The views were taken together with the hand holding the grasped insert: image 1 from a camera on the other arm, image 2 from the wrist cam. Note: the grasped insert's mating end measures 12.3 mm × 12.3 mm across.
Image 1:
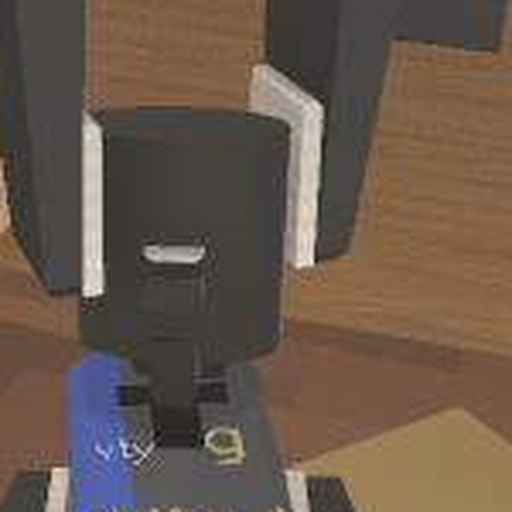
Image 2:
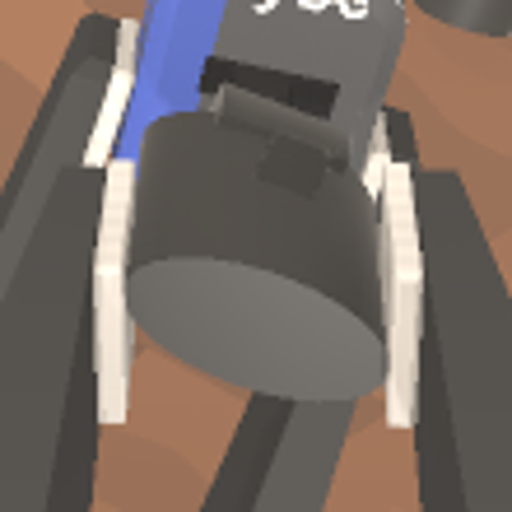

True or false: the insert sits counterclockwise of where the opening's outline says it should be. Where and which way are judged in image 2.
False.
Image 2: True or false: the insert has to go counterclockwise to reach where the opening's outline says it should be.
True.
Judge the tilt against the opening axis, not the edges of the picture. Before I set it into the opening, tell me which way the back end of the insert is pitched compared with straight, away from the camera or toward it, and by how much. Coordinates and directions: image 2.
Toward the camera by 5°
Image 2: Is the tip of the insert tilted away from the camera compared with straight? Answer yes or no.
yes
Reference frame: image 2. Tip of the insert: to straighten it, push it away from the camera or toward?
Toward
